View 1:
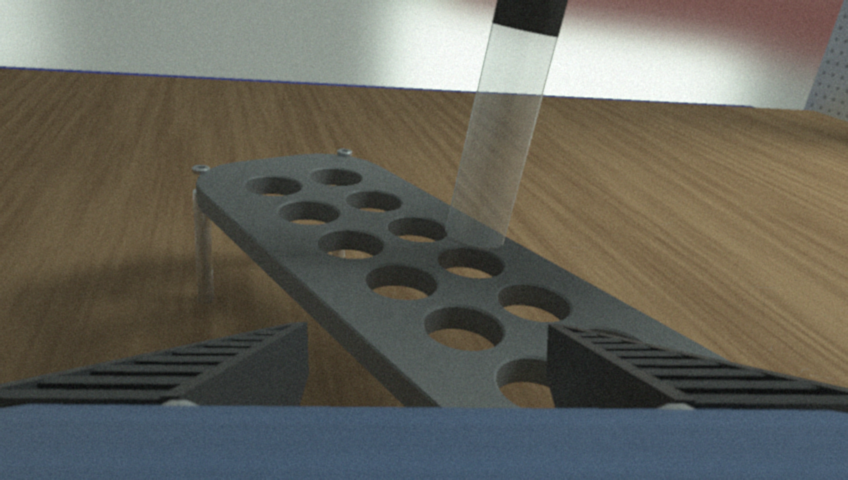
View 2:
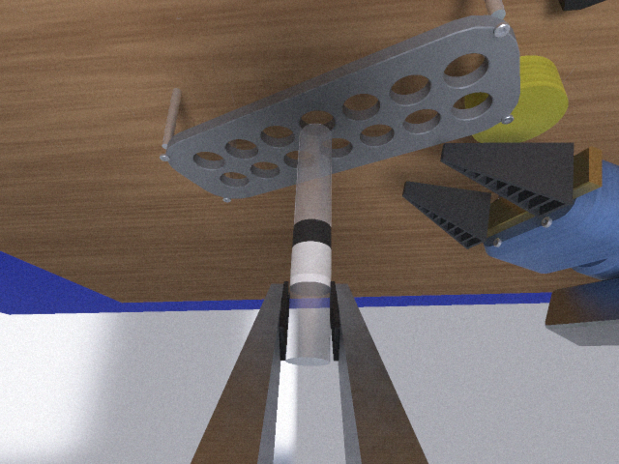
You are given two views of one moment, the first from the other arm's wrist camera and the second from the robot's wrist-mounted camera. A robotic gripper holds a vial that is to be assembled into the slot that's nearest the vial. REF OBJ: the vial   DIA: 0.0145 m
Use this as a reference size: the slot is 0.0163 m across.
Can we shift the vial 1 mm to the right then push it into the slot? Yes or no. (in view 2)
No. Swing the vial's back end 5° further from the camera, pivoting on its tip. Then make that move, and slide it straight in.
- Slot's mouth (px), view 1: (470, 261)
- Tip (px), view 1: (473, 238)
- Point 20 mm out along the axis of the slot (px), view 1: (483, 185)
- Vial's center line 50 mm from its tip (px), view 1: (525, 26)
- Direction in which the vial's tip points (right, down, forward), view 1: [-0.19, 0.91, 0.37]
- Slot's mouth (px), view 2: (317, 123)
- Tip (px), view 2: (315, 133)
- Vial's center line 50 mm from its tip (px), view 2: (312, 230)
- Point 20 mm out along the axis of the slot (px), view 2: (317, 160)
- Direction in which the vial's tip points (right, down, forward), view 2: [0.03, -0.87, 0.49]
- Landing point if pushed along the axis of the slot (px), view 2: (315, 123)
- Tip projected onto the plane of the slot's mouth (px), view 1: (470, 259)
